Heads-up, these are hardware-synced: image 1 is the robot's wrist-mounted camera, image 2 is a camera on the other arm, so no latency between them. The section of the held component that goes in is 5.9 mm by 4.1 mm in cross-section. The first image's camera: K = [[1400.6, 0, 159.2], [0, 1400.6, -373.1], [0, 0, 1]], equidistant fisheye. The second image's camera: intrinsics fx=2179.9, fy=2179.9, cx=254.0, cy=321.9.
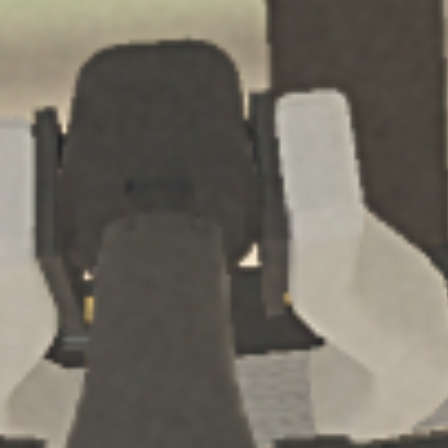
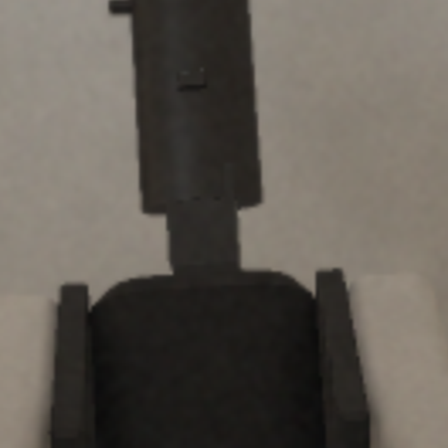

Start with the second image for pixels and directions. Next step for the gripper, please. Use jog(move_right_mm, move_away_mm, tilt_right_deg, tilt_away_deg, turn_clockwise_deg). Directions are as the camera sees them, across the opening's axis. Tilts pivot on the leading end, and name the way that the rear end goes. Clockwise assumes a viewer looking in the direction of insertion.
jog(0.0, 0.0, 0, 0, -5)
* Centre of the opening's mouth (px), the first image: (161, 199)
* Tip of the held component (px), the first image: (161, 209)
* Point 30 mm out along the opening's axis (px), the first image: (161, 359)
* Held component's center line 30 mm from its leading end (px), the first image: (161, 376)
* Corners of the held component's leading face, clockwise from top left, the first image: (129, 189), (194, 189), (194, 229), (129, 229)
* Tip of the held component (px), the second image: (206, 270)
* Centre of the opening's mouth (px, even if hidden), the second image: (207, 297)
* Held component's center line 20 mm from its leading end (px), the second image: (192, 51)
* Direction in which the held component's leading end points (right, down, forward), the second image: [0.06, 0.96, -0.26]
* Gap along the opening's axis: 2.4 mm
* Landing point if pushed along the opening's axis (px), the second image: (207, 297)
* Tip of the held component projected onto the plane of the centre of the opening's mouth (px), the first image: (161, 199)
